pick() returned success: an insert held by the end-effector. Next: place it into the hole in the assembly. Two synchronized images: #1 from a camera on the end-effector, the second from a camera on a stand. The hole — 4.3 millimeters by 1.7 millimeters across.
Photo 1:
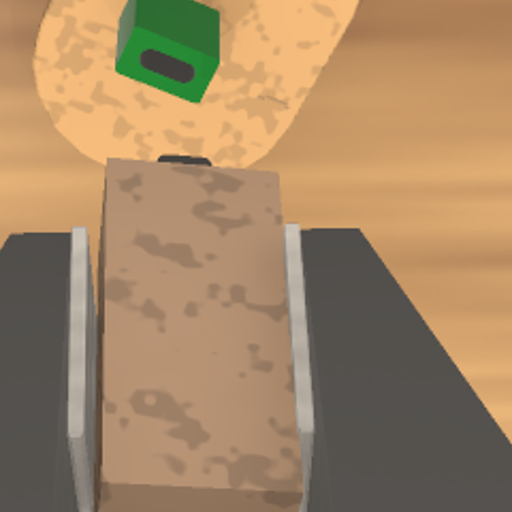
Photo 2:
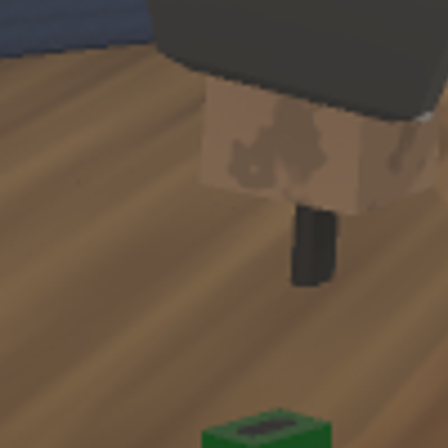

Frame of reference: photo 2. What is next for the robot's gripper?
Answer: Tilt the insert's back end 5 degrees to the left, pivoting on its tip. Turn it 17 degrees clockwise, as seen from its back end. Move the insert 2.8 mm to the left. Then slide it straight in.
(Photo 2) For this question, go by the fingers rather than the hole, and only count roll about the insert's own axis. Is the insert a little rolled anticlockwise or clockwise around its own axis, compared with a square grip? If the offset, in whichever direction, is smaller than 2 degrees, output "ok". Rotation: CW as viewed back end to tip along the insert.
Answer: Clockwise
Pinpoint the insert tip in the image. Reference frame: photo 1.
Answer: (184, 163)
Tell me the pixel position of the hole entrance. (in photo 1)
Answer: (167, 66)
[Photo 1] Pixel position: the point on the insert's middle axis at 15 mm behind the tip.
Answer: (188, 317)
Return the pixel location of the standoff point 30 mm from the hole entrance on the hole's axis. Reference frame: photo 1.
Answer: (156, 344)
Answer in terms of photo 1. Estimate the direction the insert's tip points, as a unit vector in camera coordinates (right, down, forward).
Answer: [-0.06, -0.81, 0.59]
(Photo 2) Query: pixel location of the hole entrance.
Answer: (266, 426)
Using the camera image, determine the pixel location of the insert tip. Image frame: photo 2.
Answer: (312, 280)
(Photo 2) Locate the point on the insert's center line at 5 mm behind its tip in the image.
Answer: (318, 194)
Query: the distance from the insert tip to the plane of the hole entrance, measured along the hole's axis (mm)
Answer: 8.3
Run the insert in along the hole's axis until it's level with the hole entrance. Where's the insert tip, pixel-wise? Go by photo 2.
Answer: (315, 425)
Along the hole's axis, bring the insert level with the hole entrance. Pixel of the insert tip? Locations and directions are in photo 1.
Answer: (186, 95)
